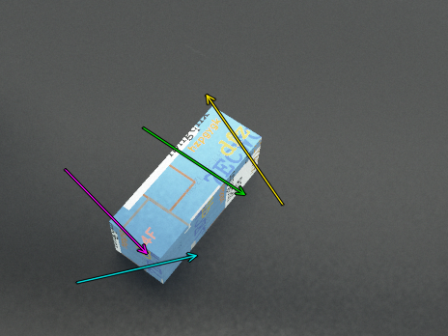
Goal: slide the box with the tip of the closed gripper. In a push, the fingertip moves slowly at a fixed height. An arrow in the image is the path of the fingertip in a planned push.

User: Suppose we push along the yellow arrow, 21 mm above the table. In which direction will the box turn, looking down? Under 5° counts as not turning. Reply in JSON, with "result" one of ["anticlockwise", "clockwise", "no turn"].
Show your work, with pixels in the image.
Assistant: The push goes from (282, 204) to (206, 95).
In the image, it goes mostly up.
The center of mass is at (188, 193). Projected to the push's height, it's at (188, 183).
The push's line passes right of the center of mass.
Pushing up, right of the center of mass, turns it counterclockwise.
Answer: {"result": "anticlockwise"}
